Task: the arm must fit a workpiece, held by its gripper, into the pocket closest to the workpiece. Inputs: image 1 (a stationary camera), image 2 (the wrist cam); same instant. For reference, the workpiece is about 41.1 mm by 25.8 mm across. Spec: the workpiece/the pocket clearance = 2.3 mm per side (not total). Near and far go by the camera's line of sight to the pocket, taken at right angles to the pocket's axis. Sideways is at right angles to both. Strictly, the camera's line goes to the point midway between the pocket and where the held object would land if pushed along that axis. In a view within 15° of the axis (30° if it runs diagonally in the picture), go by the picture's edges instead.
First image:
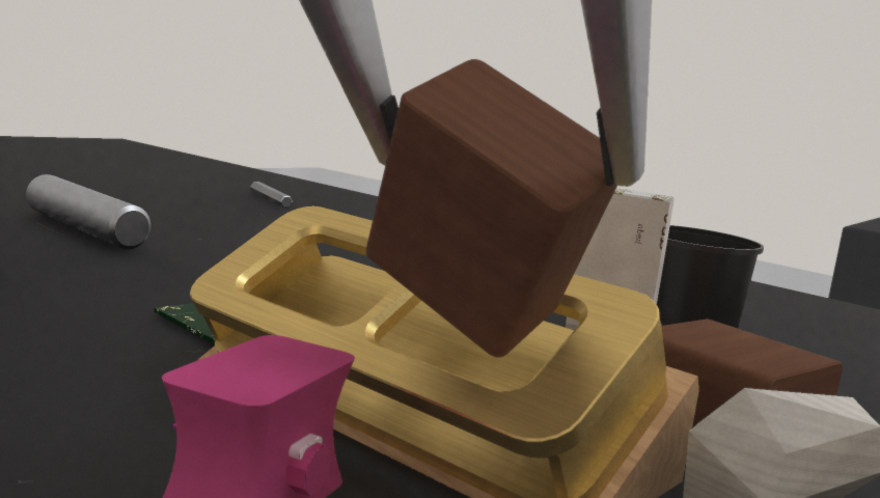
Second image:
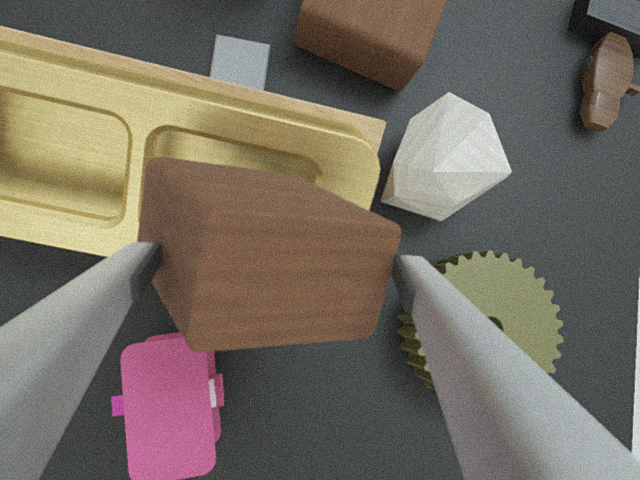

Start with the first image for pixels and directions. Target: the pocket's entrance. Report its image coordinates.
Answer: (472, 320)

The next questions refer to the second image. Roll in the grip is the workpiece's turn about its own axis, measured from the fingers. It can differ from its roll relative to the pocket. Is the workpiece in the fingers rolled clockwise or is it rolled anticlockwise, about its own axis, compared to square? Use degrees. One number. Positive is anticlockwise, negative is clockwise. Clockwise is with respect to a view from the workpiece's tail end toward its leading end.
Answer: -10

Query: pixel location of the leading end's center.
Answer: (222, 214)

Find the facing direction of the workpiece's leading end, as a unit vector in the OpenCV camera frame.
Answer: [-0.50, -0.33, 0.80]

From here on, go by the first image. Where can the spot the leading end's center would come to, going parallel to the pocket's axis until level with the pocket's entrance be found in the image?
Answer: (472, 320)

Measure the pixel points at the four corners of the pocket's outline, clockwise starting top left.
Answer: (363, 333), (439, 263), (588, 306), (514, 391)

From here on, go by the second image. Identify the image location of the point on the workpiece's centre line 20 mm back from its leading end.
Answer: (252, 239)

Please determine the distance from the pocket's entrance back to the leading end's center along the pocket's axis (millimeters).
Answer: 12.6

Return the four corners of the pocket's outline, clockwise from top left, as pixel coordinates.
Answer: (153, 127), (320, 165), (296, 262), (141, 231)

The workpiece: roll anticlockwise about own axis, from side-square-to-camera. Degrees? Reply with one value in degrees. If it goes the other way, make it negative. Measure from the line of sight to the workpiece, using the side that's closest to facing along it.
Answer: 34

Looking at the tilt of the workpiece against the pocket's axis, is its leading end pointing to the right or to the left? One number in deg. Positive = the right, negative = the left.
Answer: -25

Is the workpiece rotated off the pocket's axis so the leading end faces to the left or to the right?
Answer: left

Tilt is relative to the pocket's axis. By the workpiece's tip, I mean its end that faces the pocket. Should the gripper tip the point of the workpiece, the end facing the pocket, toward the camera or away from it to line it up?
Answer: Toward the camera

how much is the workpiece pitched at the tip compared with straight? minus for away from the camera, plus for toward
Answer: -14°

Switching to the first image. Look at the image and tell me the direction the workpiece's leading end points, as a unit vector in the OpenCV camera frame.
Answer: [-0.22, 0.68, 0.70]

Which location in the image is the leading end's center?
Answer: (461, 279)

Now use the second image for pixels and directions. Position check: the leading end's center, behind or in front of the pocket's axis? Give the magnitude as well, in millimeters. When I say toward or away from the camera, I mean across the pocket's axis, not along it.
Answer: 0.0 mm

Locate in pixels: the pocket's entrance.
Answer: (229, 199)

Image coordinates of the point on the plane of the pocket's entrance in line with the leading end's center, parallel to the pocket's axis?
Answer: (229, 199)

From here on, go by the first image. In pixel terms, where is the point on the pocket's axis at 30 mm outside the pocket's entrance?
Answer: (445, 217)

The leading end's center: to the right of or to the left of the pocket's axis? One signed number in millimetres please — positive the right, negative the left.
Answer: 0.0
